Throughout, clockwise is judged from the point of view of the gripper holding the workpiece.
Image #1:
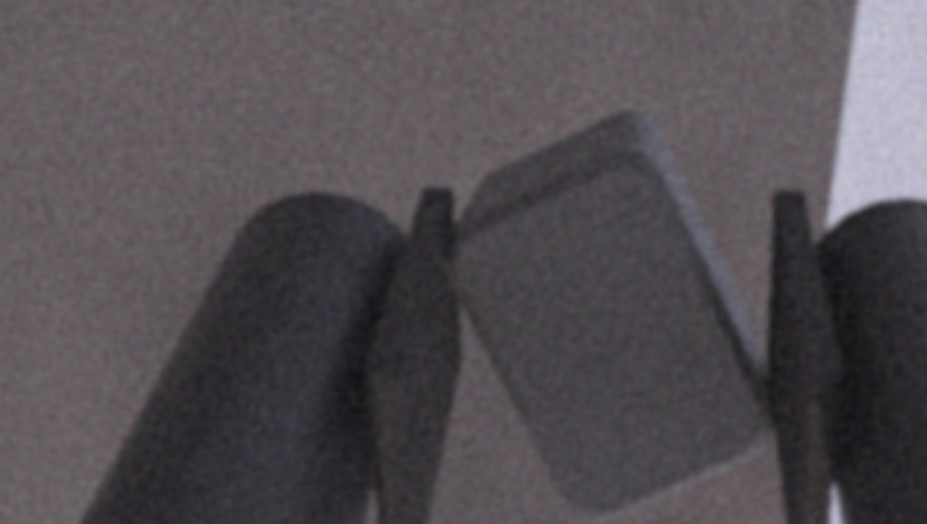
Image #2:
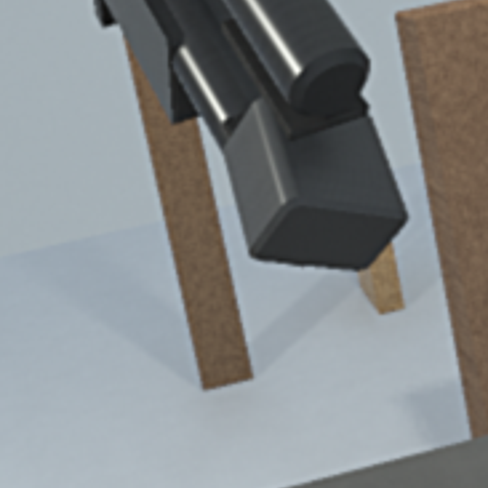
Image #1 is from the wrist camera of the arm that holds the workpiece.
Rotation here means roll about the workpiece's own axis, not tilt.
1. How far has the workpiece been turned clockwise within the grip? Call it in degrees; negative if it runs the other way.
-25.9

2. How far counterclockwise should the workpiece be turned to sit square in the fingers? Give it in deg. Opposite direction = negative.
-25.9
